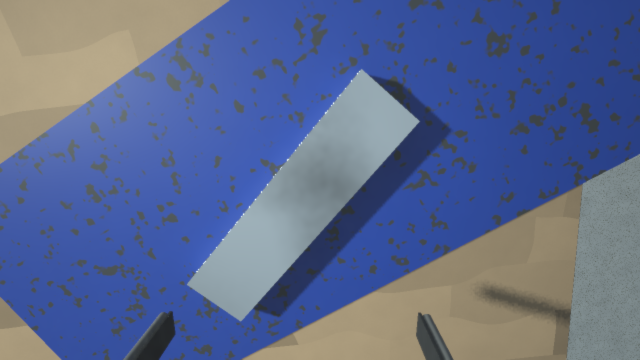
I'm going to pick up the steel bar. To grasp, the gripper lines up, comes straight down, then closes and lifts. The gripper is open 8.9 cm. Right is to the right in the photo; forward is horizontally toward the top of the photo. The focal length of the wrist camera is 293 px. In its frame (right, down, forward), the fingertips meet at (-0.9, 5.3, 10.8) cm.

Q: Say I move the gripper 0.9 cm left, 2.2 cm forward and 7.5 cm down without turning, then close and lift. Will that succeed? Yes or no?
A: No

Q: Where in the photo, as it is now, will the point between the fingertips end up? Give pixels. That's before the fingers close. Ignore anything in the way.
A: (290, 203)

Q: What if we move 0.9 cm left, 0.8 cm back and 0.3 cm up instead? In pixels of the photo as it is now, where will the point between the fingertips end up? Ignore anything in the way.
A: (269, 346)
